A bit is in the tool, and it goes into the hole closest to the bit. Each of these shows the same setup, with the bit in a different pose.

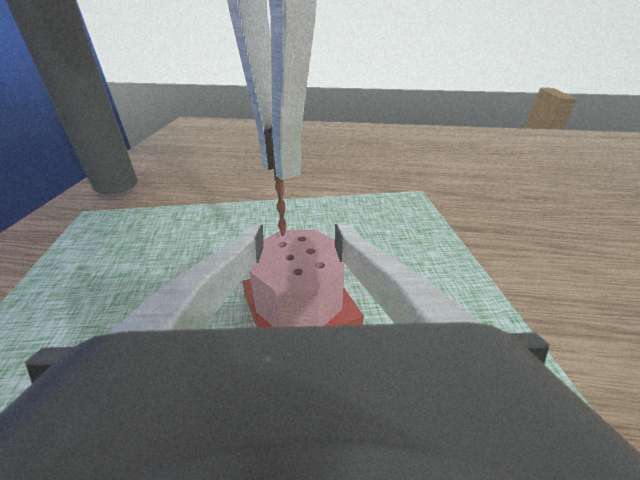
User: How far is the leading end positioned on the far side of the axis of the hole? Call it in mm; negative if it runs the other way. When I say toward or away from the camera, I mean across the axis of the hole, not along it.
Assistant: +5
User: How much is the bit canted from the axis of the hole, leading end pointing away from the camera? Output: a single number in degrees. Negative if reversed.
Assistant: +3
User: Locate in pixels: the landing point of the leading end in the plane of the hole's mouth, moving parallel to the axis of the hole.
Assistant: (283, 240)
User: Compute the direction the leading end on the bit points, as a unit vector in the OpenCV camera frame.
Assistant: [-0.02, 0.77, 0.64]
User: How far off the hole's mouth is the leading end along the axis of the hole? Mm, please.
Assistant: 7 mm

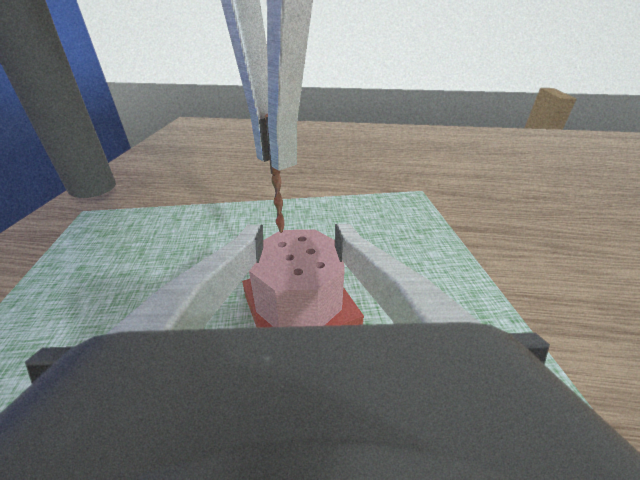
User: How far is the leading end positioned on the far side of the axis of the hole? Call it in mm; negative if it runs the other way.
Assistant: 0
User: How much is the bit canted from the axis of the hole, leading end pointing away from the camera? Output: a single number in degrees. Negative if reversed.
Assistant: 0
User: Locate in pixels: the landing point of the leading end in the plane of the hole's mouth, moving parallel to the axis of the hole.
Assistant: (282, 244)
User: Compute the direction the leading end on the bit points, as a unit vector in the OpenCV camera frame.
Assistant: [0.00, 0.80, 0.60]
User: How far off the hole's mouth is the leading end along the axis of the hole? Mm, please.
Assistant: 14 mm

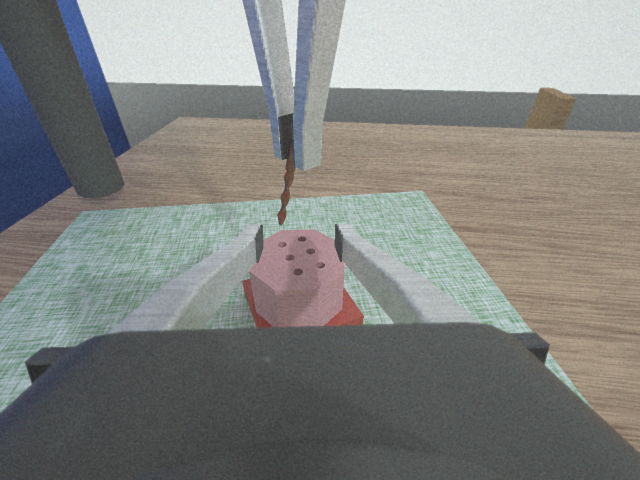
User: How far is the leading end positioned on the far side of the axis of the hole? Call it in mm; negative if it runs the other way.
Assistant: +4
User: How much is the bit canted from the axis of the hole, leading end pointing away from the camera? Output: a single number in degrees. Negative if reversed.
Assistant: +8
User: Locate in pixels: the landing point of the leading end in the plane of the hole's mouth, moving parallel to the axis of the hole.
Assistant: (282, 241)
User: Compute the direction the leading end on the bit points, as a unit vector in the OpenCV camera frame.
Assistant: [-0.22, 0.71, 0.67]
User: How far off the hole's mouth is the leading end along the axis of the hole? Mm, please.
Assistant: 18 mm

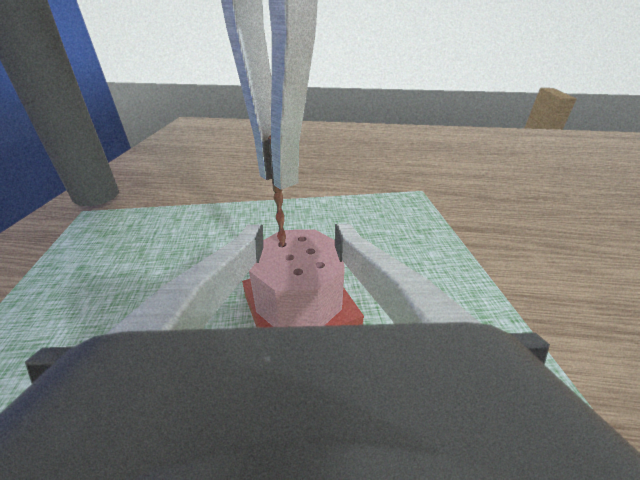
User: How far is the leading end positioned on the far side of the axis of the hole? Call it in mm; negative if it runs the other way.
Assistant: 0
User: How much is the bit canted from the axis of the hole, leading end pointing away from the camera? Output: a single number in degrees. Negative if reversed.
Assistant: 0
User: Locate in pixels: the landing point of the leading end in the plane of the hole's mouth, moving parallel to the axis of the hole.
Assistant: (282, 244)
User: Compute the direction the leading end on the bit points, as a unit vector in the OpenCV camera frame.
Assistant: [-0.01, 0.80, 0.60]
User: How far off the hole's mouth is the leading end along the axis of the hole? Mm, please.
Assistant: 0 mm

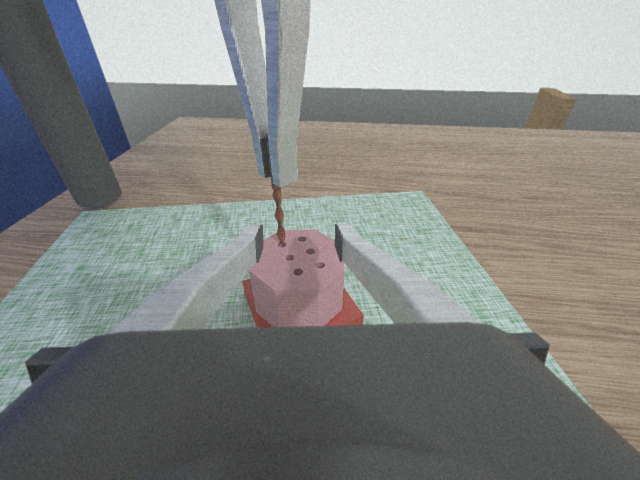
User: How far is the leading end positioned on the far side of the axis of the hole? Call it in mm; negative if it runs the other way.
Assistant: 0
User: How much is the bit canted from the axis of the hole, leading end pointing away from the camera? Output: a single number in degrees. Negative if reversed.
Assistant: 0
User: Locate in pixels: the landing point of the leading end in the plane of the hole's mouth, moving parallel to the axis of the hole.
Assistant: (281, 244)
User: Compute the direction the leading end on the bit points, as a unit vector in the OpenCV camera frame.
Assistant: [0.00, 0.80, 0.60]
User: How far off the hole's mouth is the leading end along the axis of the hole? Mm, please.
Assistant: 2 mm

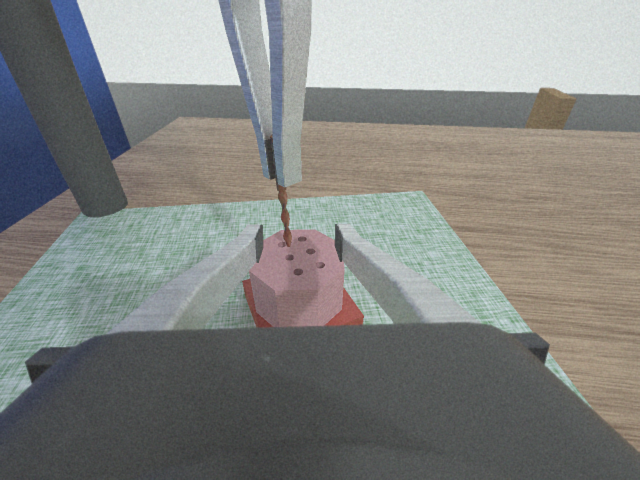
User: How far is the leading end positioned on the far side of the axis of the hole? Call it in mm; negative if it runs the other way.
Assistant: -1
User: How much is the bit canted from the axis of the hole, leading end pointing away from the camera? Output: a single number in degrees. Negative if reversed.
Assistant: -3
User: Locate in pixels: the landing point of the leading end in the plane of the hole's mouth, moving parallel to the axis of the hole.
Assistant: (288, 245)
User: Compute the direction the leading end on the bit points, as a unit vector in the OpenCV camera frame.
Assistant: [0.04, 0.83, 0.56]
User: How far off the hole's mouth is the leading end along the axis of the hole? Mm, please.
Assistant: 0 mm
